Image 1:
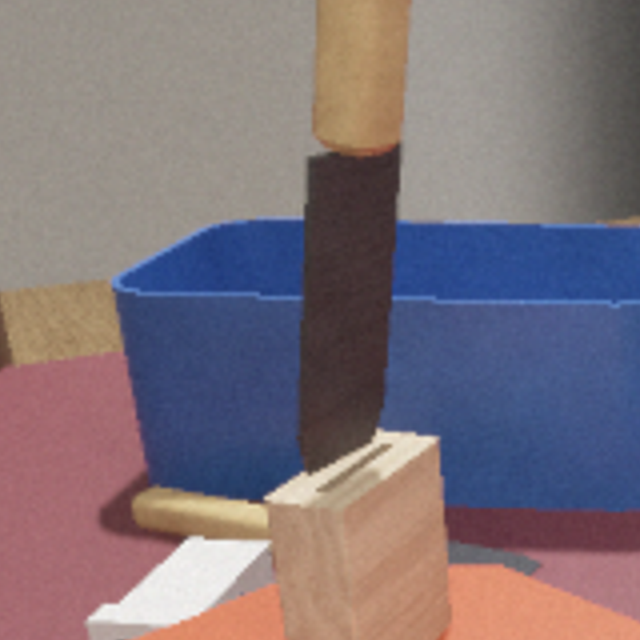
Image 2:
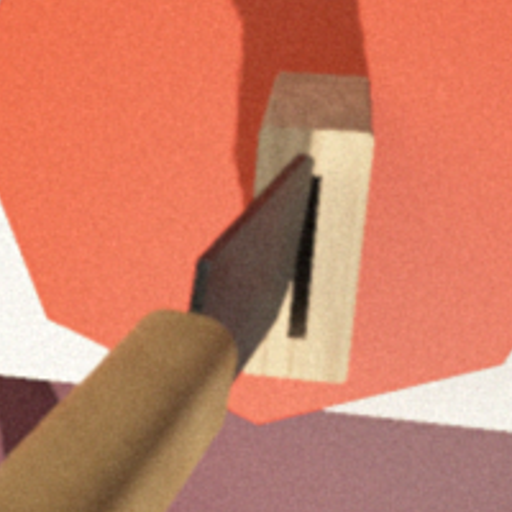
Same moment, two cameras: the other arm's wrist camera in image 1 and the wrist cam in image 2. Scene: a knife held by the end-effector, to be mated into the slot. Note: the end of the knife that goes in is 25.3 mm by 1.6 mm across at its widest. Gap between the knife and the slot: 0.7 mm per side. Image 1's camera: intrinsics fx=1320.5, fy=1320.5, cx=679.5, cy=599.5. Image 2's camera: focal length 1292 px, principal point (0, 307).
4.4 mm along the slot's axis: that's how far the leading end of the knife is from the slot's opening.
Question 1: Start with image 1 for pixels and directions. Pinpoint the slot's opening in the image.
(356, 467)

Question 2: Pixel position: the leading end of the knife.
(340, 458)

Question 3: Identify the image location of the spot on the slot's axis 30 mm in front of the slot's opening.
(339, 316)

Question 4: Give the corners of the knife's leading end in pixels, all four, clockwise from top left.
(306, 475), (369, 441), (372, 443), (309, 476)

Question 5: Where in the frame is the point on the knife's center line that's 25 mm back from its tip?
(347, 333)

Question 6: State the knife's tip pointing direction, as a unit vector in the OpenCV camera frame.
[-0.18, 0.85, 0.50]

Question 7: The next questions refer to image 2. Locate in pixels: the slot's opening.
(304, 258)

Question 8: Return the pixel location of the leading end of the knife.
(299, 223)

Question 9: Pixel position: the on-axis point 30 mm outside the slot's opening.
(295, 331)

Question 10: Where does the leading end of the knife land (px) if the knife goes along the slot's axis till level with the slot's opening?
(301, 214)

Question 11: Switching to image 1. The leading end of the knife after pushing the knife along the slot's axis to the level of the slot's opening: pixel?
(343, 480)

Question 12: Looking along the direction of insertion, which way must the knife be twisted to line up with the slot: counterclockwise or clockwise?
counterclockwise

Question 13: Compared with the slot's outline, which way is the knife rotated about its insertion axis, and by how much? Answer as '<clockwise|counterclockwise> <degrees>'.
clockwise 5

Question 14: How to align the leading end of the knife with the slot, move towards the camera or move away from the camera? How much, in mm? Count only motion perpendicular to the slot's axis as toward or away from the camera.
6.4 mm away

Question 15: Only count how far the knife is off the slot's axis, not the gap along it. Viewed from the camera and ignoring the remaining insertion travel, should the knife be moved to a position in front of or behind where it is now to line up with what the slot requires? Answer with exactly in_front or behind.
behind

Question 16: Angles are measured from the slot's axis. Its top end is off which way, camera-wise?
Toward the camera.

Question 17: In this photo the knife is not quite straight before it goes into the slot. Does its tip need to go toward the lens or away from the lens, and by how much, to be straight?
Toward the lens, 5°

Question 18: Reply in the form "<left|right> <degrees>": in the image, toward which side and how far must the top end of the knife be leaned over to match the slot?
left 8

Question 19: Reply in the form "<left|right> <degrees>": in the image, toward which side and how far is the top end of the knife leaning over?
right 8

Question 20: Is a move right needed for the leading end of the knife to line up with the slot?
Yes

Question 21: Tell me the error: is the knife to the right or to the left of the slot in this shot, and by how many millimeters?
To the left, 2.8 millimeters
